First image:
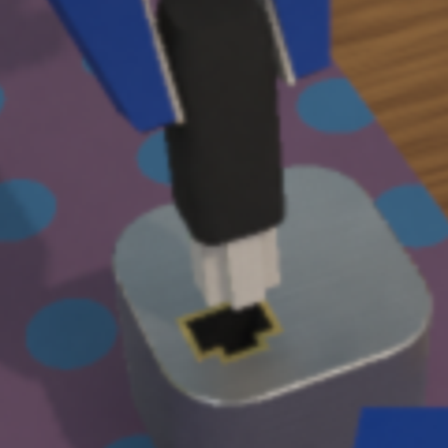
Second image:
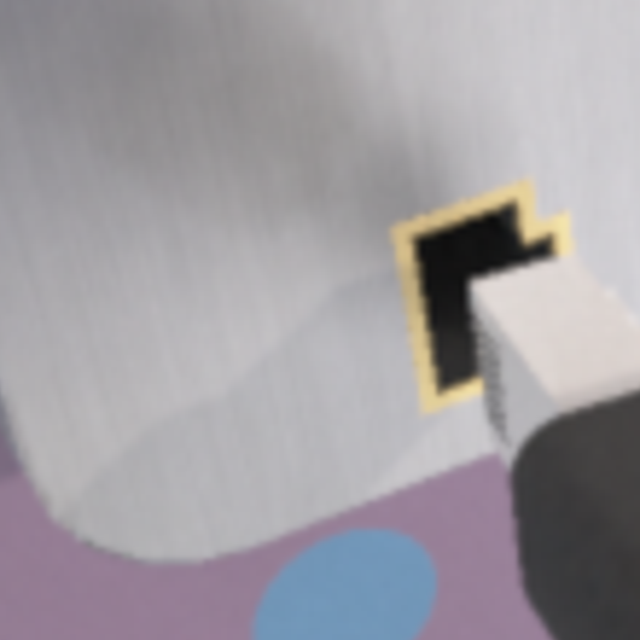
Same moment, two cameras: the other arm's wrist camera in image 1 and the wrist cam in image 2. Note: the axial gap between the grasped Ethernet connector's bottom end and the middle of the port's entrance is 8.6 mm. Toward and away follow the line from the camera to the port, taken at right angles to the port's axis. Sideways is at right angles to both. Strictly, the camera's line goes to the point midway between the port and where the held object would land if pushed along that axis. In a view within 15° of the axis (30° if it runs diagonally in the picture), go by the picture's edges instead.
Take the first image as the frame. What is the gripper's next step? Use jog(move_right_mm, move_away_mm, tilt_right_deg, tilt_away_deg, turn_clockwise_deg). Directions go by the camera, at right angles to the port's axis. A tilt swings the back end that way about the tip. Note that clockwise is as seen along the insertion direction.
jog(-1.7, -1.0, 2, -4, -1)
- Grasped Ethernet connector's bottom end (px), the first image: (237, 283)
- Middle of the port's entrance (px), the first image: (229, 325)
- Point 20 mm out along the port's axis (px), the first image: (222, 237)
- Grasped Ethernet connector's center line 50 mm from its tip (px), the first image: (209, 14)
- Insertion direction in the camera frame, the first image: [-0.03, 0.61, 0.79]
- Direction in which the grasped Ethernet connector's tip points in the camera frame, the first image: [0.01, 0.66, 0.75]
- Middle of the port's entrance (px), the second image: (476, 298)
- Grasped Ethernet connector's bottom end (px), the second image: (529, 345)
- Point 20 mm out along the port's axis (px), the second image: (628, 469)
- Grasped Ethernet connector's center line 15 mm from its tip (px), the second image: (632, 488)
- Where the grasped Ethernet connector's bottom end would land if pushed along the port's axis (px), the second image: (466, 276)
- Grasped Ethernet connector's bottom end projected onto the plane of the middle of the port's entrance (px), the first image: (239, 319)
